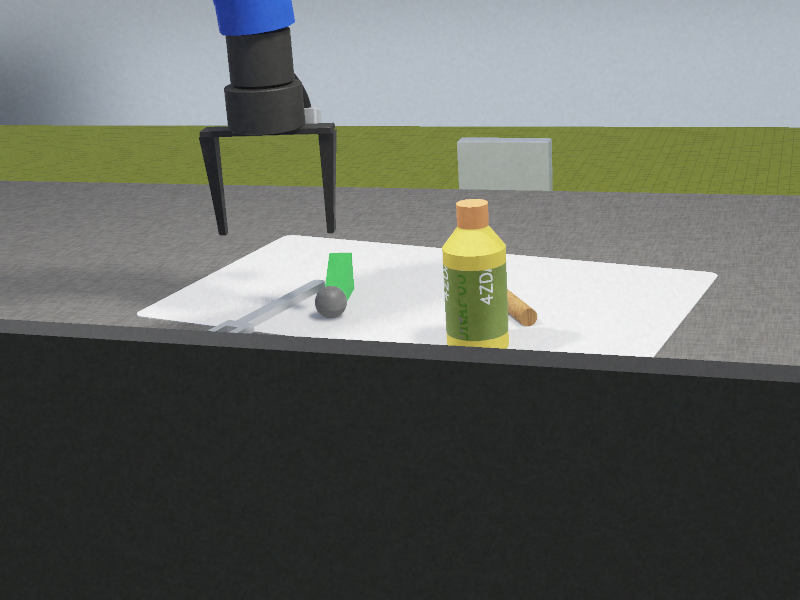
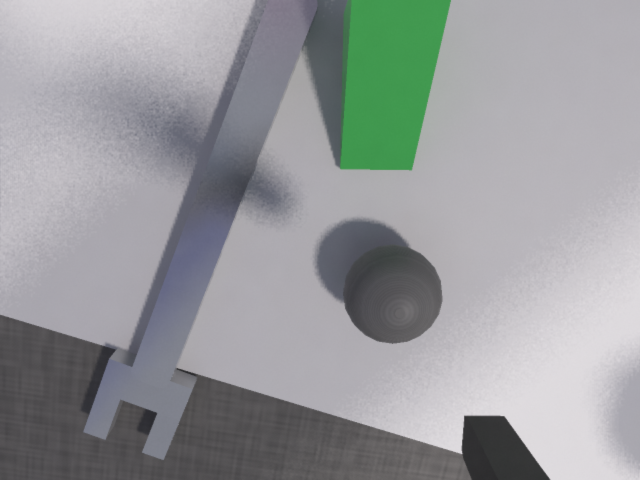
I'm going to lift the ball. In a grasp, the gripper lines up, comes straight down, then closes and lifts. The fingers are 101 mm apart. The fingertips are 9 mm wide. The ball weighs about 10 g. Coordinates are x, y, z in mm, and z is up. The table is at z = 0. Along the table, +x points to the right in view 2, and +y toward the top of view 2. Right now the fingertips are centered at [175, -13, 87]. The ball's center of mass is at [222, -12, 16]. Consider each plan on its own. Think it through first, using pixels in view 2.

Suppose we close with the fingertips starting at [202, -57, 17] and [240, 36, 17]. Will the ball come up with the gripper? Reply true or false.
Open fingertips: [329, 416] and [457, 141]
Their height above the table: 17 mm
Way in: clear.
The fingers overlap it by 15 mm from their tips.
Width at the pads: 31 mm
Once gripped, the pads press on it about 10° from head-on.
Weight: about 10 g
Center of mass: [392, 293], 2 mm horizontally from the middle of where it's gripped
The pads can hold that.
Answer: true

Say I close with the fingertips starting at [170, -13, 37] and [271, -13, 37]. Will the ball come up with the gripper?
Open fingertips: [220, 322] and [574, 320]
Their height above the table: 37 mm
Way in: clear.
Between the pads: nothing. They close 5 mm short of it.
Answer: No

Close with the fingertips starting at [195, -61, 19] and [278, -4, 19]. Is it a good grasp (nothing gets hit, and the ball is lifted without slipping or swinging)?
Open fingertips: [308, 429] and [572, 273]
Their height above the table: 19 mm
Way in: clear.
Between the pads: nothing. They close 5 mm to the side of it.
Answer: No
